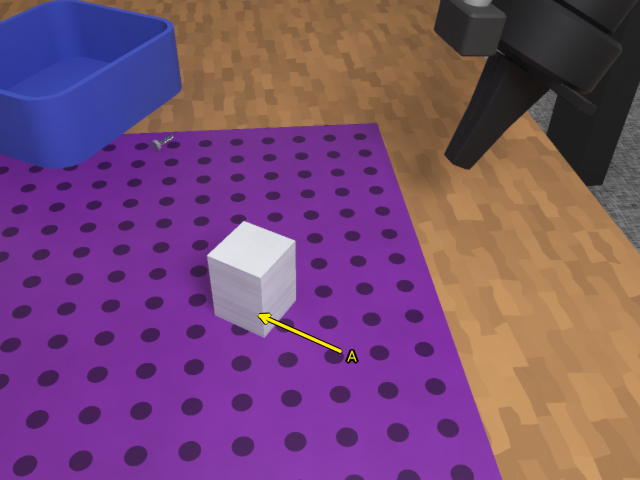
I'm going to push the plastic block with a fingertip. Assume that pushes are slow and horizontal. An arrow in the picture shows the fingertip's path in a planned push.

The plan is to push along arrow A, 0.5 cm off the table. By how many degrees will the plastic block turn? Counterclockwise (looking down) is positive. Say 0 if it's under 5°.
-24
